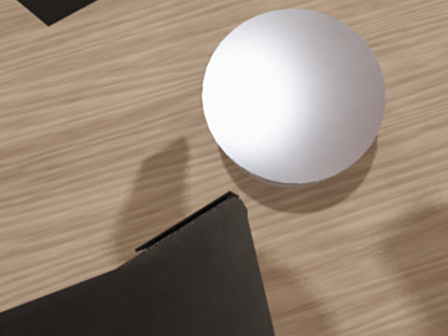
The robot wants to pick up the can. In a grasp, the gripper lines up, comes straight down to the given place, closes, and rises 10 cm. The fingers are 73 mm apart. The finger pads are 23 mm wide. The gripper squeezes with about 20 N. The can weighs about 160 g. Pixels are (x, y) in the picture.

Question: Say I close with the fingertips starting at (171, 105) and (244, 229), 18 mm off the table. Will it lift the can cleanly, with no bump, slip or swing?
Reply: No.
